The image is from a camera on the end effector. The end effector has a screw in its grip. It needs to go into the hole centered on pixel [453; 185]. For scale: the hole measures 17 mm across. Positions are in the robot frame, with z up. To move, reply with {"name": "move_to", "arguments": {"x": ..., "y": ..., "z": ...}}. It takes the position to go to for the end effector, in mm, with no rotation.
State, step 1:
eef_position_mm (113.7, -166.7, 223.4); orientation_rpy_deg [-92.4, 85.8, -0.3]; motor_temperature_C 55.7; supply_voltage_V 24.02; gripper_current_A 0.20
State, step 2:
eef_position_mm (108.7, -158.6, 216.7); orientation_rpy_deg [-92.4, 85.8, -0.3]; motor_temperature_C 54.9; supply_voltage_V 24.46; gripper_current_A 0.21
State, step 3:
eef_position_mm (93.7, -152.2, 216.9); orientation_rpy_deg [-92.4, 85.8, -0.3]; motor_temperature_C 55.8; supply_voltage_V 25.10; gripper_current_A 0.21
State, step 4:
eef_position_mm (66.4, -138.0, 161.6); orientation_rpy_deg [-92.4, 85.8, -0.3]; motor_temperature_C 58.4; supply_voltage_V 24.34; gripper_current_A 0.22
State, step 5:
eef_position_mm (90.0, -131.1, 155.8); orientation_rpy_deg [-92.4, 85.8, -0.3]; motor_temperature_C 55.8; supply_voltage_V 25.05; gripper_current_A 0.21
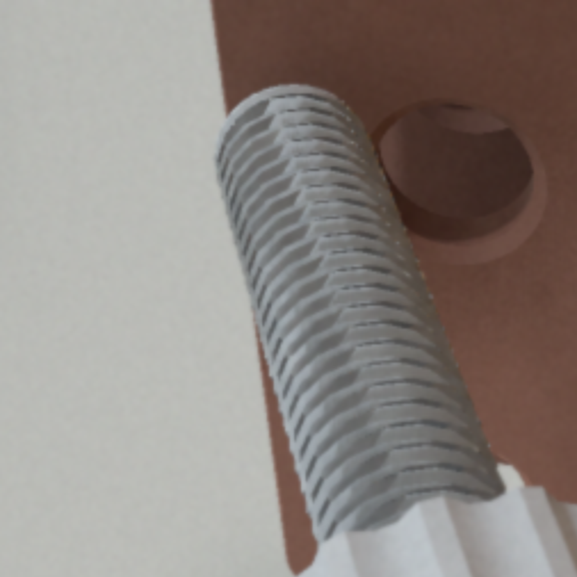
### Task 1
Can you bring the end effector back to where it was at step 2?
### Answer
{"name": "move_to", "arguments": {"x": 108.7, "y": -158.6, "z": 216.7}}
